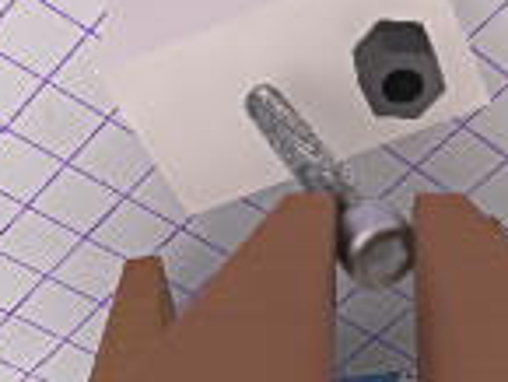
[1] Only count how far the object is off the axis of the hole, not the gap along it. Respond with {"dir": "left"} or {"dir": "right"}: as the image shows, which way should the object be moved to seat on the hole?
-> {"dir": "right"}
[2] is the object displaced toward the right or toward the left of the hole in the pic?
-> toward the left
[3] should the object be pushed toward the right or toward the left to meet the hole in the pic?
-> toward the right
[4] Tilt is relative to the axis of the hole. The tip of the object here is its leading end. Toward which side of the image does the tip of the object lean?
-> Left
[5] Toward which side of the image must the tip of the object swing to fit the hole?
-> Right
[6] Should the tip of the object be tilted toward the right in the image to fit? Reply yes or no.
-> yes
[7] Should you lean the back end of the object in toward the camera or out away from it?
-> away
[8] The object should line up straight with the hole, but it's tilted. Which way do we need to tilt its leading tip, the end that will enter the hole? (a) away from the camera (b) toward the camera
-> b
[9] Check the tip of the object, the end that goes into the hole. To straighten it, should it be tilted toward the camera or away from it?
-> Toward the camera
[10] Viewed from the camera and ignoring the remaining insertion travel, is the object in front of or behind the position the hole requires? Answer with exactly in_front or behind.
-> in_front
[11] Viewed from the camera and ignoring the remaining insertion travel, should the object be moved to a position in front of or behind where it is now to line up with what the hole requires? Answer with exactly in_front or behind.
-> behind
